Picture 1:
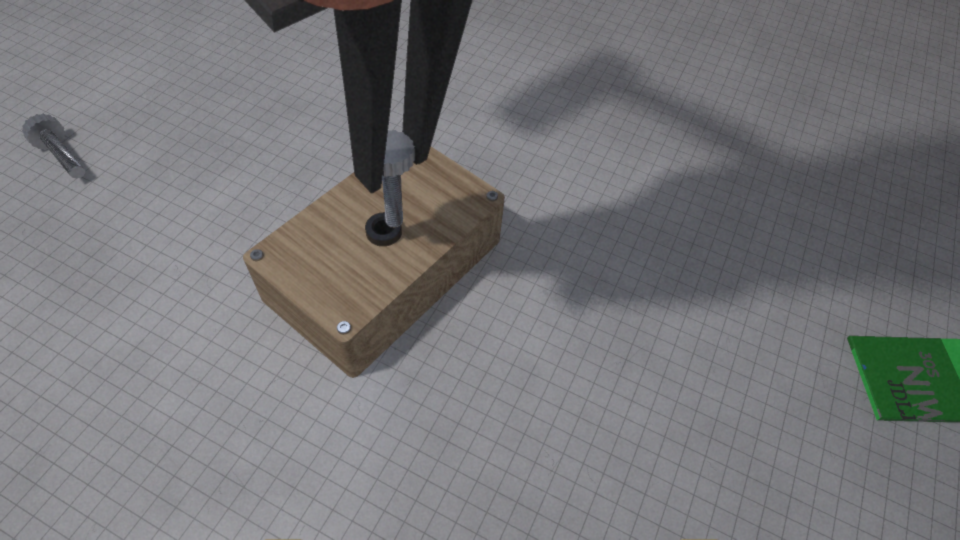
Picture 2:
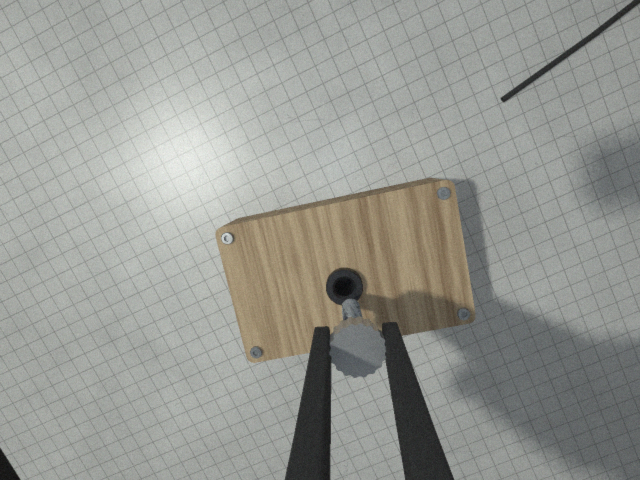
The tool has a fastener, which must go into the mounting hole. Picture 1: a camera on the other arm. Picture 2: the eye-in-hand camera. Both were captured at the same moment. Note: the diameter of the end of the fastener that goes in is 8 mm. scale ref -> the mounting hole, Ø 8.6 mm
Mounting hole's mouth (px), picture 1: [383, 225]
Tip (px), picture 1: [394, 221]
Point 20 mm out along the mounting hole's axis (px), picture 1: [379, 197]
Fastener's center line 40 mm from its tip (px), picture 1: [390, 156]
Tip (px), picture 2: [350, 306]
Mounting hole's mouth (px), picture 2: [344, 288]
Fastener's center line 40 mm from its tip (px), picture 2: [356, 344]
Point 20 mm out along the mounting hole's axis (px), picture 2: [345, 302]
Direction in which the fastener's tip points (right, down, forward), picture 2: [0.02, -0.17, 0.99]
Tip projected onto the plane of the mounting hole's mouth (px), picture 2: [350, 301]
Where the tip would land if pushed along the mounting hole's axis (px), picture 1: [395, 231]

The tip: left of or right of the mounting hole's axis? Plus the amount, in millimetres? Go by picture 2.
Right, 2.2 mm

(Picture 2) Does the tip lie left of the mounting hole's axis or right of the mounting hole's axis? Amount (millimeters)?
Right, 2.2 mm

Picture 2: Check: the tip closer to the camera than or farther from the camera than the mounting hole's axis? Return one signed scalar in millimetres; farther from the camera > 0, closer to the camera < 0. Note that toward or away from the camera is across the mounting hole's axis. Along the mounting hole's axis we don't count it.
6.3

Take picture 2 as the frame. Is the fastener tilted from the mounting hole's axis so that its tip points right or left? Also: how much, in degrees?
Left, 1.5°

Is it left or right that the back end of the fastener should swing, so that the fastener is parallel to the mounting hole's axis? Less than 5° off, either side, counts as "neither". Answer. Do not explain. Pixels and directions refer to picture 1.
neither
